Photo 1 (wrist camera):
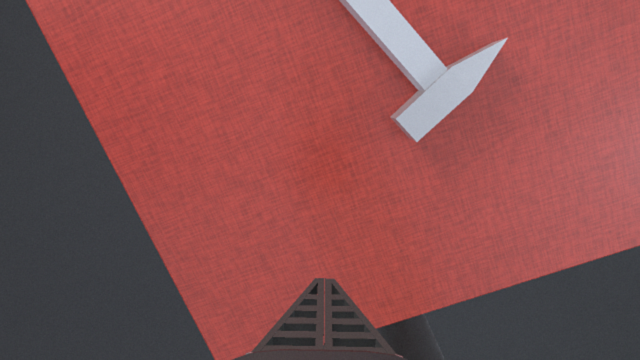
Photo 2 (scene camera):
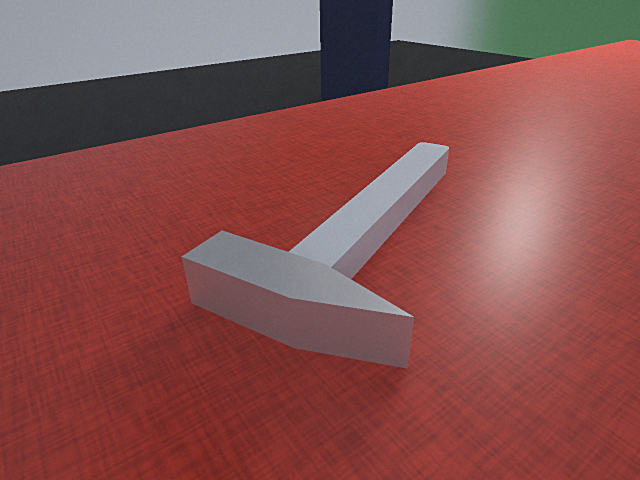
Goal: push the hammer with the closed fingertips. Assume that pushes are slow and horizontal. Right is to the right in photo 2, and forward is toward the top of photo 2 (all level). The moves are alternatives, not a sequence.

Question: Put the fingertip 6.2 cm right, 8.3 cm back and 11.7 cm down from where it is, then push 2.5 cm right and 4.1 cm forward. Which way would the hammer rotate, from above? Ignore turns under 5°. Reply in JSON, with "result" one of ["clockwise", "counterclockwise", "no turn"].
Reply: {"result": "clockwise"}

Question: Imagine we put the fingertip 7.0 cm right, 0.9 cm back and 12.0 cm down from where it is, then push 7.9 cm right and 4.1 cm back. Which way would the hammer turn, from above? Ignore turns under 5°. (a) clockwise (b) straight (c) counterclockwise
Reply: a

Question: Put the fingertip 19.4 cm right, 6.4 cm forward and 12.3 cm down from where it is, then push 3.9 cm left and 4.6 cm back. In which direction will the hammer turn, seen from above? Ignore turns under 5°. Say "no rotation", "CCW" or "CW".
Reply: no rotation

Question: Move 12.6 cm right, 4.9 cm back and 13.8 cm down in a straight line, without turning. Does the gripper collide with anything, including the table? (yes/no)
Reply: yes

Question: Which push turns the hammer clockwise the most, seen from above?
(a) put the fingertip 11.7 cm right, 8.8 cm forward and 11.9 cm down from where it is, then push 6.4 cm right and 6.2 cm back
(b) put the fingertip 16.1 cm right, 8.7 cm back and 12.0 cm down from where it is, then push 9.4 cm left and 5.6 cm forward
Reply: (a)

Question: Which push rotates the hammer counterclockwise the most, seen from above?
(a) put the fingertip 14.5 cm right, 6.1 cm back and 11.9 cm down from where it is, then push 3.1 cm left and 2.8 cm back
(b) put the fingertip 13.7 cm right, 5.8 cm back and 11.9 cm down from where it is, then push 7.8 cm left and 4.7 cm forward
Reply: (b)
